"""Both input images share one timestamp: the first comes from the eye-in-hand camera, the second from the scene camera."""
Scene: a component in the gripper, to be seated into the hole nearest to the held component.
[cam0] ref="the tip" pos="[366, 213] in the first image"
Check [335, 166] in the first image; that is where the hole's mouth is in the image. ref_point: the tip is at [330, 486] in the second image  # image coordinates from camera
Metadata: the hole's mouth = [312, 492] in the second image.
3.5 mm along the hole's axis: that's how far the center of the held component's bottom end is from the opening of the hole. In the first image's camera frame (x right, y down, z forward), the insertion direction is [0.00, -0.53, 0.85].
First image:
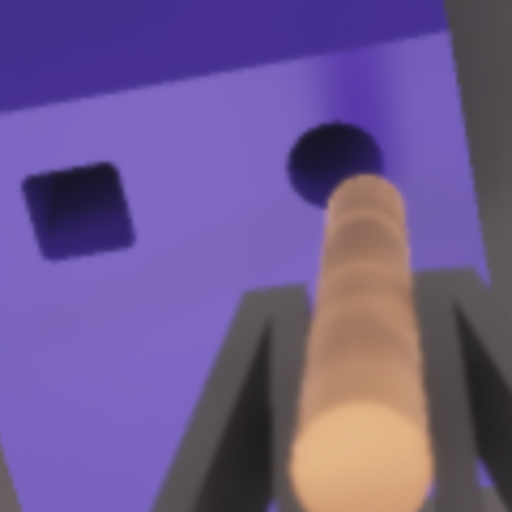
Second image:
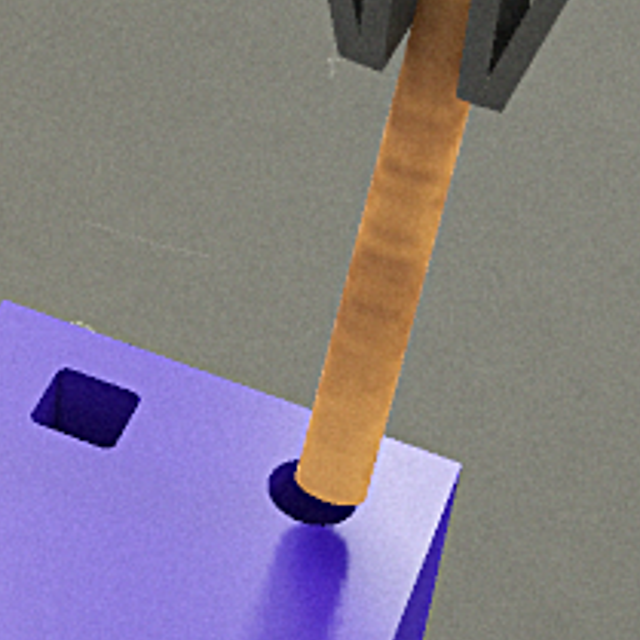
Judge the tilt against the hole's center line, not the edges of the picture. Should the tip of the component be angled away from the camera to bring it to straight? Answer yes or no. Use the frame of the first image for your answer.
no
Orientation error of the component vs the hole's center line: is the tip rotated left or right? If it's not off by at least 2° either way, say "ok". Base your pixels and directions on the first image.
ok
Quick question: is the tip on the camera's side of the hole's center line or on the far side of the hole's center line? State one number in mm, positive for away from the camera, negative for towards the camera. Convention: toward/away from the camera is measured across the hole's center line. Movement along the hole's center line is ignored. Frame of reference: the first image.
2.1
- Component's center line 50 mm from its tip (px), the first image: [363, 381]
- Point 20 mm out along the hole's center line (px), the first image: [345, 308]
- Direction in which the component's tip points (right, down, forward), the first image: [0.05, -0.23, 0.97]
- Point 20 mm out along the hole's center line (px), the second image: [348, 293]
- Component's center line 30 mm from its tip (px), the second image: [427, 118]
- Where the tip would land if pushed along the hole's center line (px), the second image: [324, 519]
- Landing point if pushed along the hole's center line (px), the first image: [363, 191]
